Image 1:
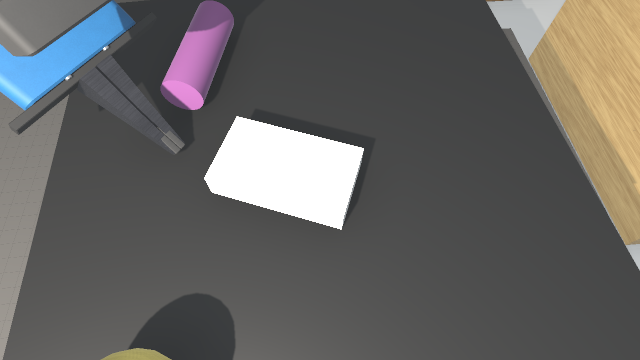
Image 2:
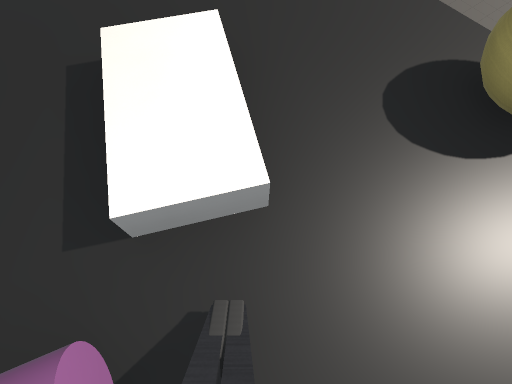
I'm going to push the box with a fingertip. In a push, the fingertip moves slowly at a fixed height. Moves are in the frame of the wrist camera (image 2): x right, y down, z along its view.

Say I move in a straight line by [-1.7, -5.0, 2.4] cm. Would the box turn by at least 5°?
No
